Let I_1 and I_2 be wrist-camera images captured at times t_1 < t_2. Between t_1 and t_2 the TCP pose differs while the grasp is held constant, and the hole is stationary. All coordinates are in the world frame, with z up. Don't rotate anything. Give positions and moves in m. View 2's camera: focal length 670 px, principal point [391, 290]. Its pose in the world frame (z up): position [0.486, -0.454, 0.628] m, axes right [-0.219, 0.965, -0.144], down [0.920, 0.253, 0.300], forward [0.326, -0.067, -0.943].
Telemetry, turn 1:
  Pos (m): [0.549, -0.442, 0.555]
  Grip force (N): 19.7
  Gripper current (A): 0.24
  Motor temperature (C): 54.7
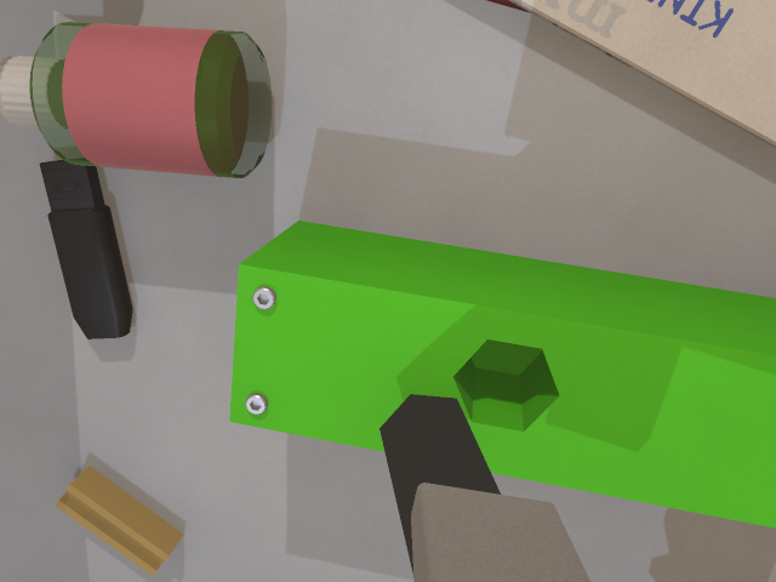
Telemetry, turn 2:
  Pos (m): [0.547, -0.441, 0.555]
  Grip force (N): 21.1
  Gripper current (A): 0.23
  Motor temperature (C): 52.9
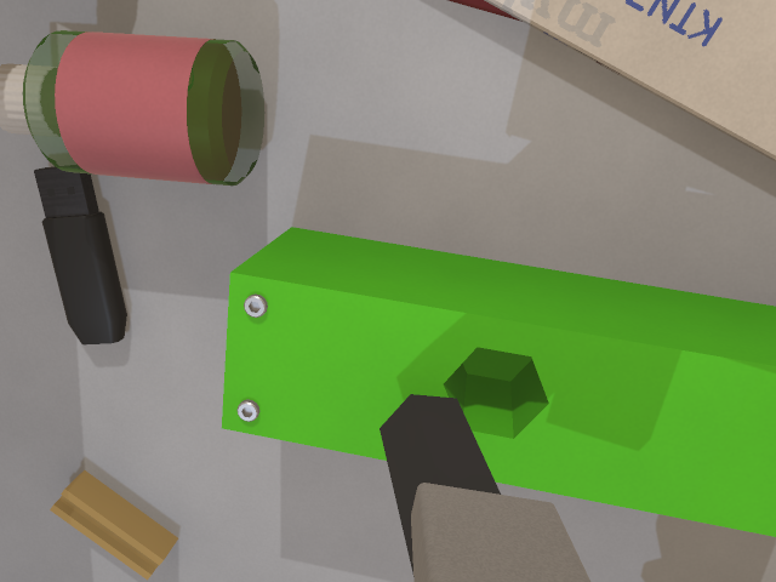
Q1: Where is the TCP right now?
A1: [0.547, -0.441, 0.555]
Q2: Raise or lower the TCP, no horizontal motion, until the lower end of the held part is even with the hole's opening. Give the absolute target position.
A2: [0.547, -0.441, 0.548]
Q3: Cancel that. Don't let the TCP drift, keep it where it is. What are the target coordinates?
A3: [0.547, -0.441, 0.555]
